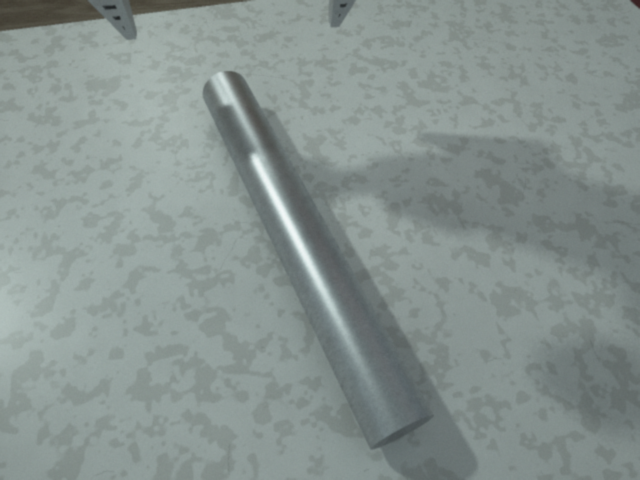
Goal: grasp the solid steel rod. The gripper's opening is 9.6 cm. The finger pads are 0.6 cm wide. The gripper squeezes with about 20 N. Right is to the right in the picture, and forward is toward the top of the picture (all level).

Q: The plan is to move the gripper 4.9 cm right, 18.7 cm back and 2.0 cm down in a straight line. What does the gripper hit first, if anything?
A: Nothing
